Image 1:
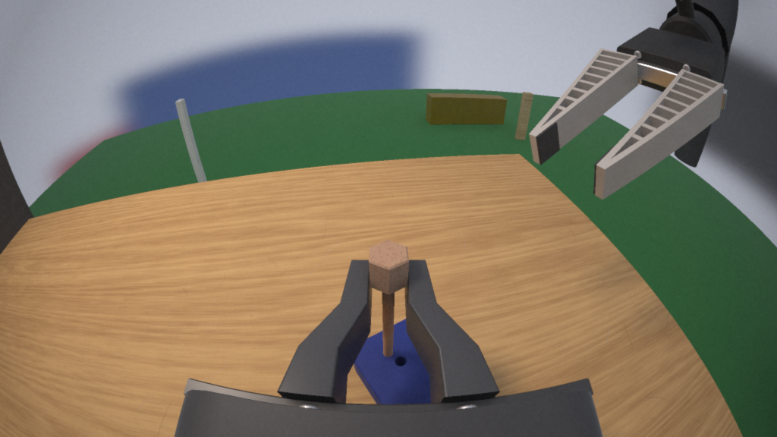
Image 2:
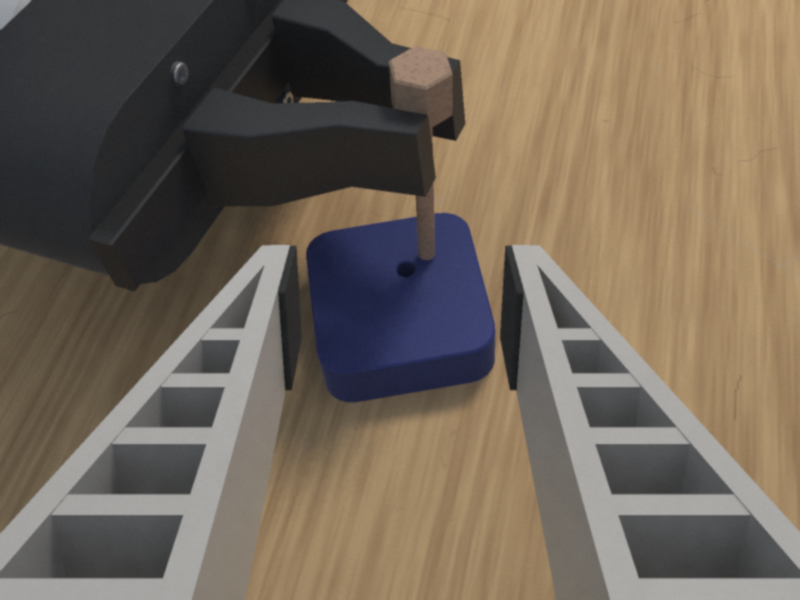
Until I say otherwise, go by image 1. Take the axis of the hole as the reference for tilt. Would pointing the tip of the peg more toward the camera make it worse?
Yes
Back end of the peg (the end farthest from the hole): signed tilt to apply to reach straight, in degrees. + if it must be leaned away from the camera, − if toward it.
-2°
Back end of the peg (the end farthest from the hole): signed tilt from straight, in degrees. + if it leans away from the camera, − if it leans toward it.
2°
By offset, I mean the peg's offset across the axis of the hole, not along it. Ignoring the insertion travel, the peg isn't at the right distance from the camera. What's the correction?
Bring it closer to the camera.
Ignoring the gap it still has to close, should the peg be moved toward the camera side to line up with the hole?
Yes
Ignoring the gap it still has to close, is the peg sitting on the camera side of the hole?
No
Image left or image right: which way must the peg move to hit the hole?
Image right
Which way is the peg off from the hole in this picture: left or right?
left
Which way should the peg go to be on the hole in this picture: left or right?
right
